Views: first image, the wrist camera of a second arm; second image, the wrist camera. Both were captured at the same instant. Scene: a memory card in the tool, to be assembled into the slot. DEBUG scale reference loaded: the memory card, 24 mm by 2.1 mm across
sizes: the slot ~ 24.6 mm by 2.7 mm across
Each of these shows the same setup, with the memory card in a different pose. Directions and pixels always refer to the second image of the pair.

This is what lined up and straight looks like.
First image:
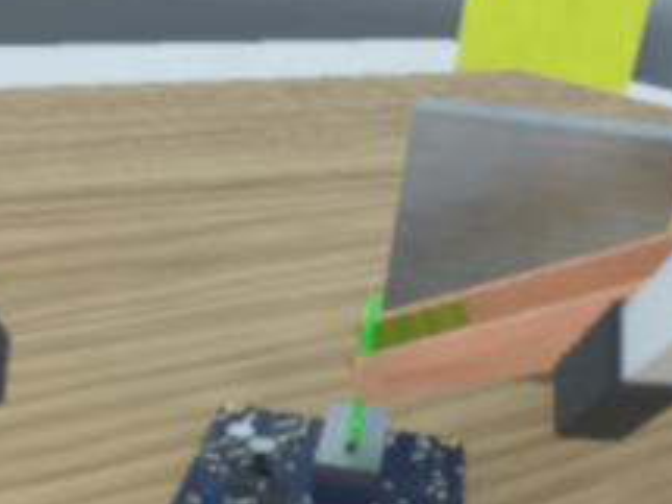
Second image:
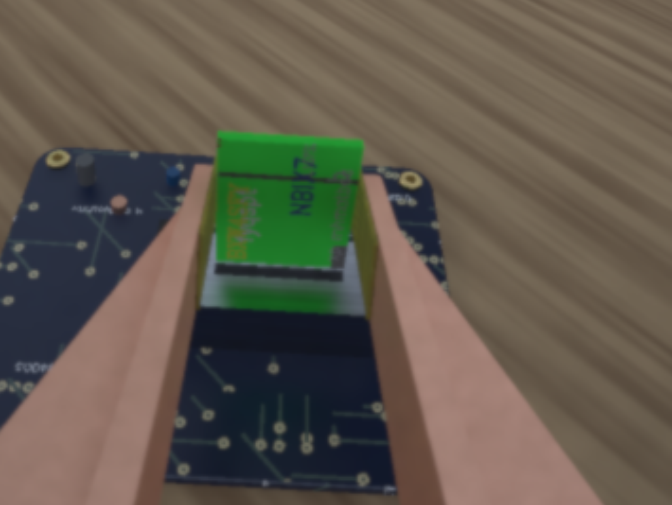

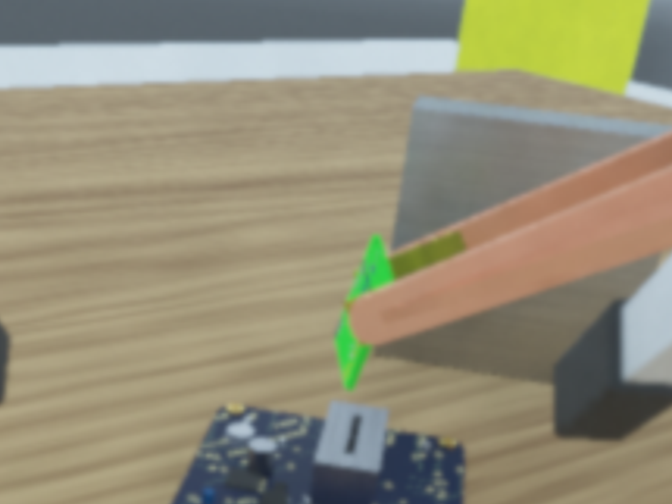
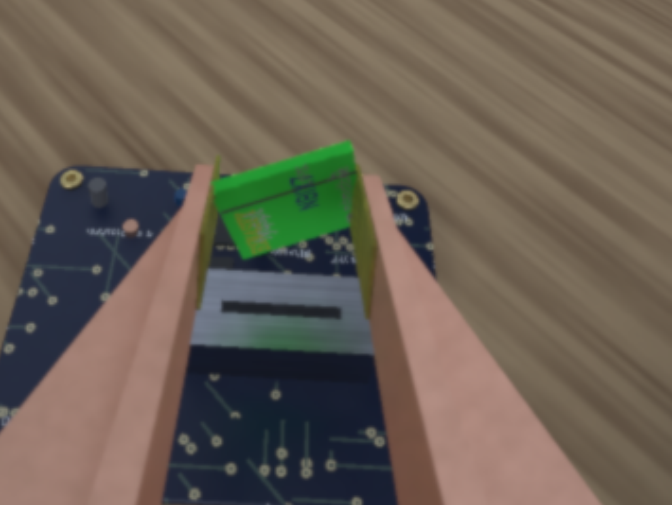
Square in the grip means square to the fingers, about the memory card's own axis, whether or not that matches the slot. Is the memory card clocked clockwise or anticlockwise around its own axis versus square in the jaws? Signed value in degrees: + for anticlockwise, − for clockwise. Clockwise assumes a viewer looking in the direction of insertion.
+18

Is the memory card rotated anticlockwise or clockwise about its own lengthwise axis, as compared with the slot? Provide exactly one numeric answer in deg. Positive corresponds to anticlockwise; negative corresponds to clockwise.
+17

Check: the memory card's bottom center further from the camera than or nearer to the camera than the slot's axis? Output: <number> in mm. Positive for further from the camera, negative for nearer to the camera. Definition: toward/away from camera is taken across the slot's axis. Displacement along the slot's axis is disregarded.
+6
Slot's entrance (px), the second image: [281, 309]

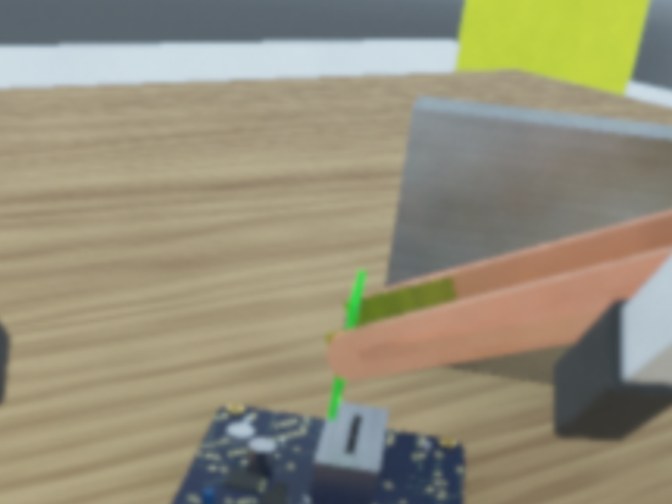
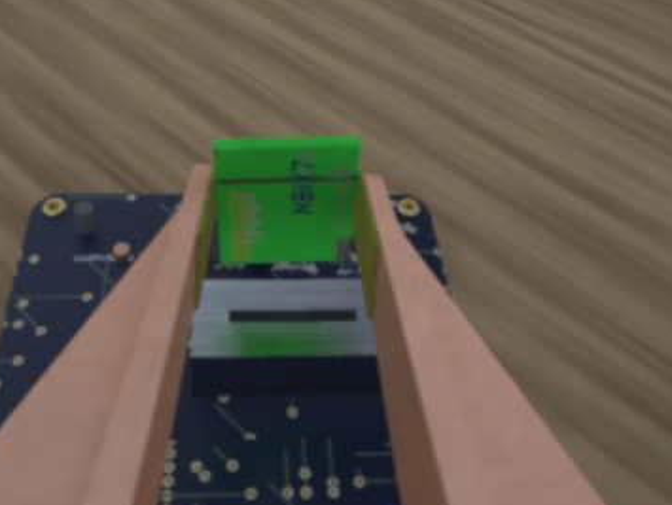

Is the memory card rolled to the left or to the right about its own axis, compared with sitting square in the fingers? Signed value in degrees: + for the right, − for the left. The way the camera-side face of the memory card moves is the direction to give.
+4

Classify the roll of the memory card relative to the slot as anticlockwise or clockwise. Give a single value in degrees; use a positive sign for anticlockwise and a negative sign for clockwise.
0

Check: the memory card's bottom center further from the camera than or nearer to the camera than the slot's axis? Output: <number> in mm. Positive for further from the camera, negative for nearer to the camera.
+5
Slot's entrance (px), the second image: [293, 316]

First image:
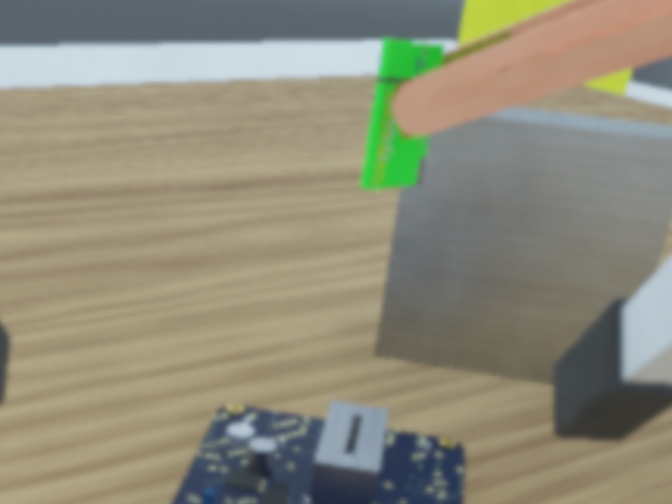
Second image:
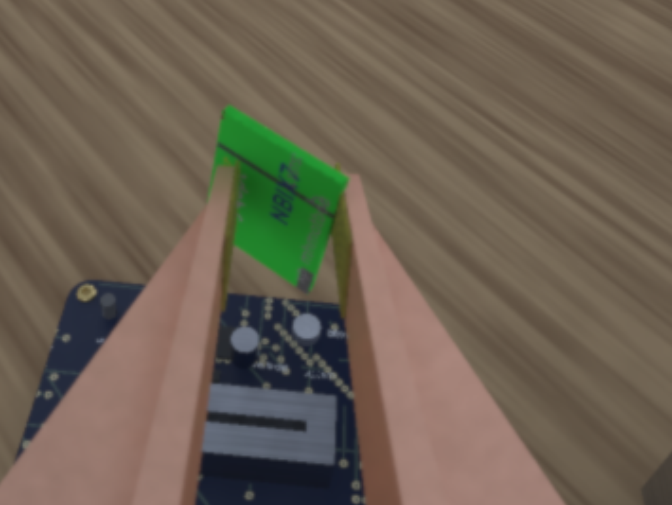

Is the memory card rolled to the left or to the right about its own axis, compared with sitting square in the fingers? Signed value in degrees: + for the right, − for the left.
-32

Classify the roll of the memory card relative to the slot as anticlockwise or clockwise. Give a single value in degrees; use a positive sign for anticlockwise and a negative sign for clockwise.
-29

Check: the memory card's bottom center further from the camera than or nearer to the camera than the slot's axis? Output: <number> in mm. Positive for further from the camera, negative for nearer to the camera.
0
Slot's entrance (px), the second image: [256, 421]

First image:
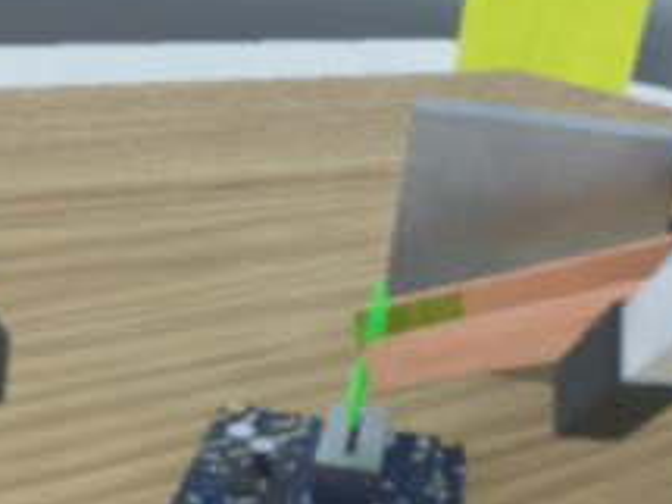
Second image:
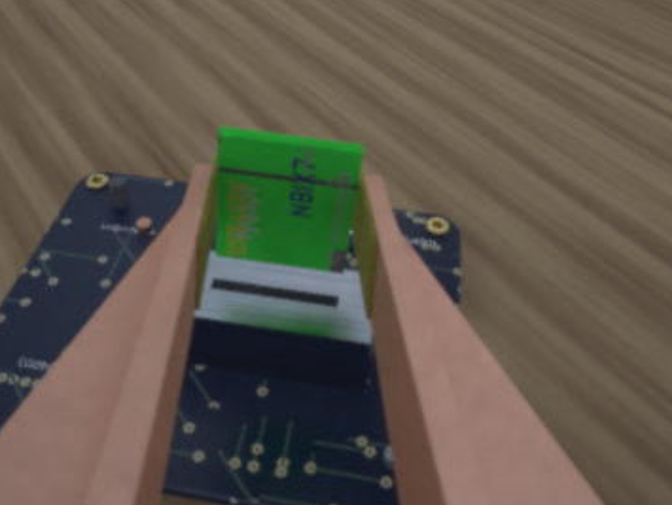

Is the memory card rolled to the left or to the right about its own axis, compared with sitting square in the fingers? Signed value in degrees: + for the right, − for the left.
-5

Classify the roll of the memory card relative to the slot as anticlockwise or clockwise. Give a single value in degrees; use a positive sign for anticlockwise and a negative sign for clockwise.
+4

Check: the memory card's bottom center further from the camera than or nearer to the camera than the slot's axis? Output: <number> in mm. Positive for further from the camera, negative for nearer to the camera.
+1
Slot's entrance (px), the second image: [274, 292]
